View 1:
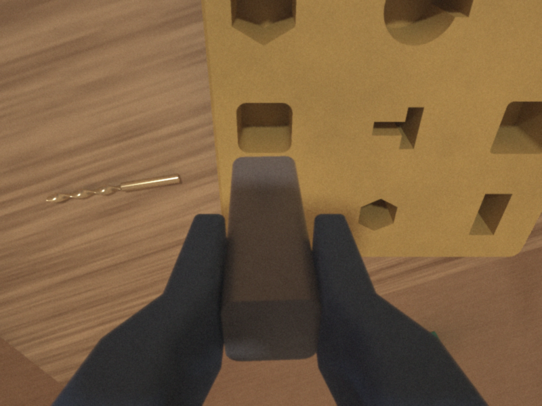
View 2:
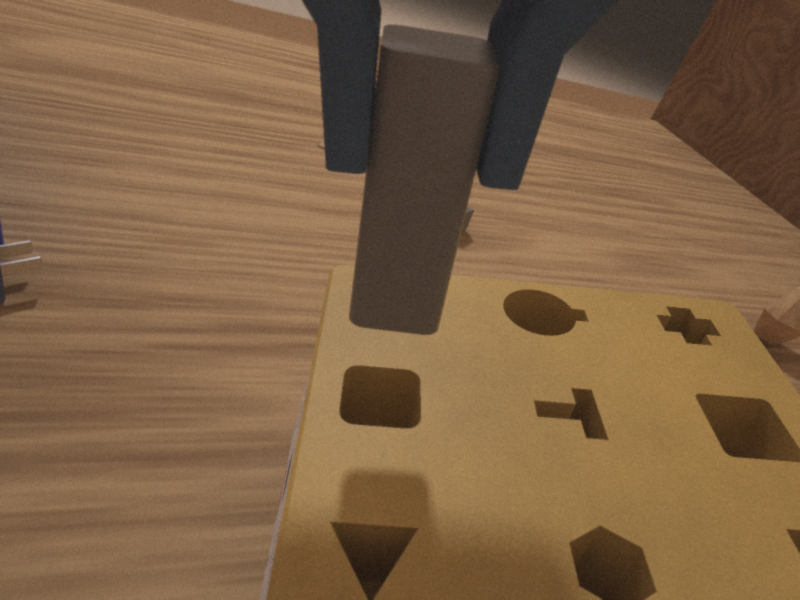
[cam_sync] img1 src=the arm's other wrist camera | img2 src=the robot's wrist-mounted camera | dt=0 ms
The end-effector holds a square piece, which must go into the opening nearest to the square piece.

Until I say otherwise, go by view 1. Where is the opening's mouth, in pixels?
[264, 128]

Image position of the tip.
[264, 183]

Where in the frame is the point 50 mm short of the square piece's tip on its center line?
[271, 324]

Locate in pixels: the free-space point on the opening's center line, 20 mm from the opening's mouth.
[263, 157]

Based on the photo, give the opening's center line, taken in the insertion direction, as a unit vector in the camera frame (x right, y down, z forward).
[0.00, -0.60, 0.80]

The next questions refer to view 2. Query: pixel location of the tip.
[394, 303]

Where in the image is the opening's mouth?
[381, 395]

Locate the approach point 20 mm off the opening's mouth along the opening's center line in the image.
[388, 334]

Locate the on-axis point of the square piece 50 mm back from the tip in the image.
[437, 54]

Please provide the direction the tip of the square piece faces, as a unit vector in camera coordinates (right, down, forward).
[-0.14, 0.80, 0.58]

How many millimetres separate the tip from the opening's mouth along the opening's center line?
31 mm

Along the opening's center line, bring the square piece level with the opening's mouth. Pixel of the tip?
[381, 403]

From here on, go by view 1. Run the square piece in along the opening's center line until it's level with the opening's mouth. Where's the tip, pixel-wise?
[265, 135]

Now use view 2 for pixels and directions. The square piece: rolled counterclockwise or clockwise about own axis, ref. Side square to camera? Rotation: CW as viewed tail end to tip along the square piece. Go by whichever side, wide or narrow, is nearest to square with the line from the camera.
counterclockwise

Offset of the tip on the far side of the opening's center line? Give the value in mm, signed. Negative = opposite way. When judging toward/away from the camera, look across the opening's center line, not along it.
-3

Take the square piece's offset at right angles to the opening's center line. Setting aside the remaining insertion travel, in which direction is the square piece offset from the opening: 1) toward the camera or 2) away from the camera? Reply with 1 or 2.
1

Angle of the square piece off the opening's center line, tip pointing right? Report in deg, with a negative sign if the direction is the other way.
-2.1

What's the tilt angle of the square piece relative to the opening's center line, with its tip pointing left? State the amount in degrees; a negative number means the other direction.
+2.1

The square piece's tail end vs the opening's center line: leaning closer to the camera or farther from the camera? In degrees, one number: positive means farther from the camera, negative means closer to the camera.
+1.5

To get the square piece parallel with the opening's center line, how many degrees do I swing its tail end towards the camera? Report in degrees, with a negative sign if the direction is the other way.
+1.5

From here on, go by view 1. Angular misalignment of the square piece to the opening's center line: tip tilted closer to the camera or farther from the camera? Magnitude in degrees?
farther, 1.4 degrees
